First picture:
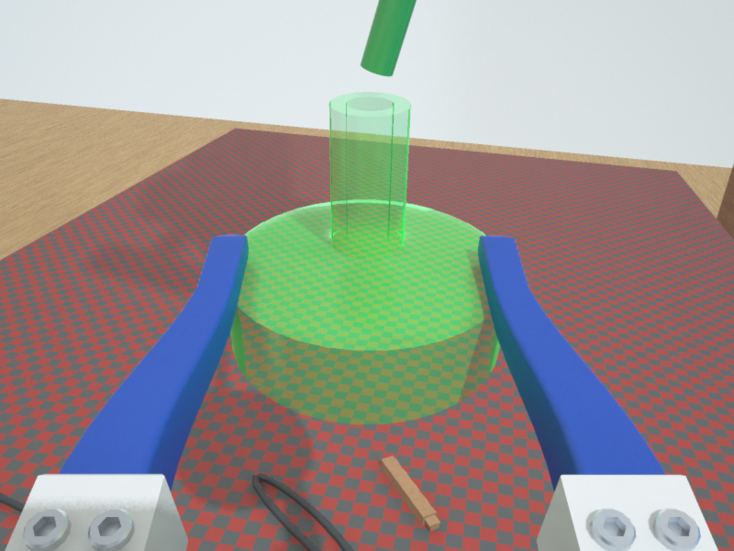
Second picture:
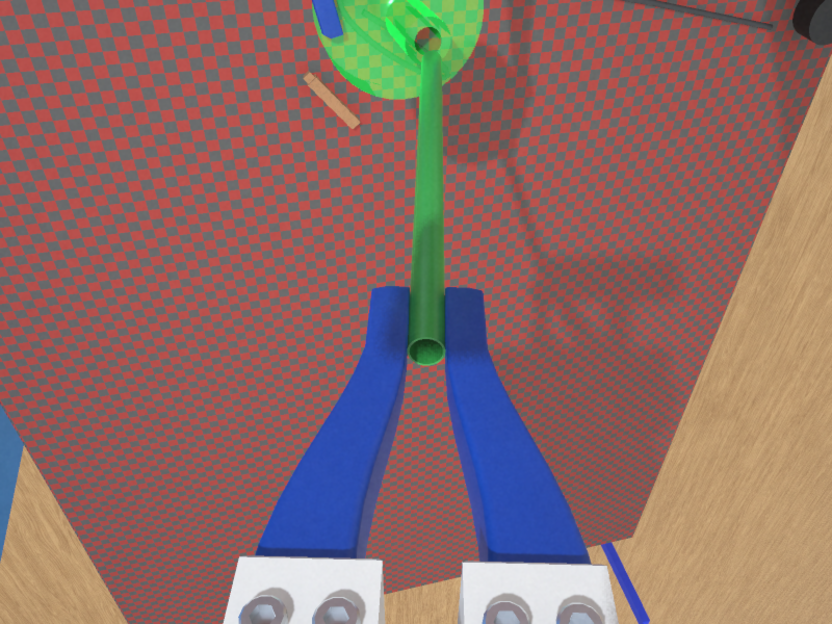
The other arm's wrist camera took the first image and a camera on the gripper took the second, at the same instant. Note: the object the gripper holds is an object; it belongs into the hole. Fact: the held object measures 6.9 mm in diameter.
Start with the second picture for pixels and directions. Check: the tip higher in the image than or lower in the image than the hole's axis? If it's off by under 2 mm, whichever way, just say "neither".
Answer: Lower
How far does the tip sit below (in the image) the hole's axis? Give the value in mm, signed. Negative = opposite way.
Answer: +4.9
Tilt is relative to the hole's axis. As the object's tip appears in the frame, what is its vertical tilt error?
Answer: Tip tilted up
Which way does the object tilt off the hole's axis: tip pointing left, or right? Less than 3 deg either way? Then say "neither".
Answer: Right
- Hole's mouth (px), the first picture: (370, 103)
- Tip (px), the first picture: (376, 69)
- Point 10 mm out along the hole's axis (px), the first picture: (371, 51)
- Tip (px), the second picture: (431, 60)
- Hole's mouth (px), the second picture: (428, 41)
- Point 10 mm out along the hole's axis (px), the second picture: (436, 49)
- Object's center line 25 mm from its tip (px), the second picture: (431, 89)
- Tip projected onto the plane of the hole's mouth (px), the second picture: (427, 56)
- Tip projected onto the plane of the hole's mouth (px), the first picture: (375, 96)
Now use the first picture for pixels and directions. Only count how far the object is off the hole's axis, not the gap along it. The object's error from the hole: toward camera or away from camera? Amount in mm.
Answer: Away from camera, 4.7 mm.
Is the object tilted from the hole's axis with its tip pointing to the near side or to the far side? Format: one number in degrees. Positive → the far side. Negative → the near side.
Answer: +0.2
